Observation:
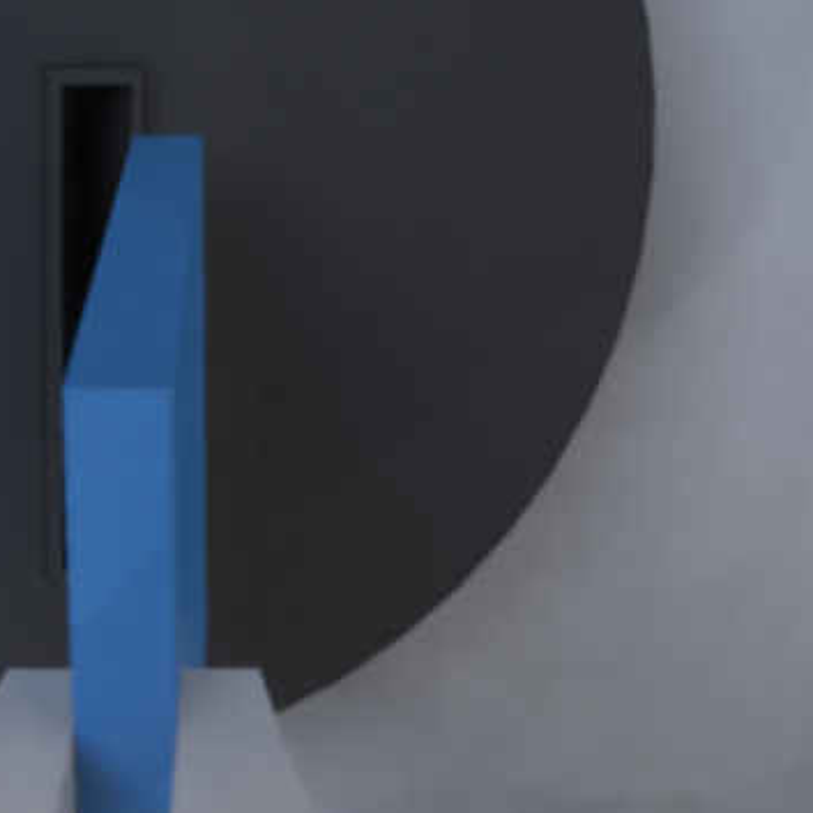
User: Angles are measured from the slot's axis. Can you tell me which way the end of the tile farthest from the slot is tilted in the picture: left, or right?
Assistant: Left

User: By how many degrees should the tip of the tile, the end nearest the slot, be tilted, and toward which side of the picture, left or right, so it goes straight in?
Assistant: 13° to the left

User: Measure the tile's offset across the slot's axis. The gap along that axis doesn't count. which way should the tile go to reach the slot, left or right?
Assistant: left

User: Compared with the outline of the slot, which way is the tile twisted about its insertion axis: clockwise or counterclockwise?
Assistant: It's twisted counterclockwise.

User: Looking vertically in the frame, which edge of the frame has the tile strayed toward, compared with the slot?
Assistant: The bottom edge
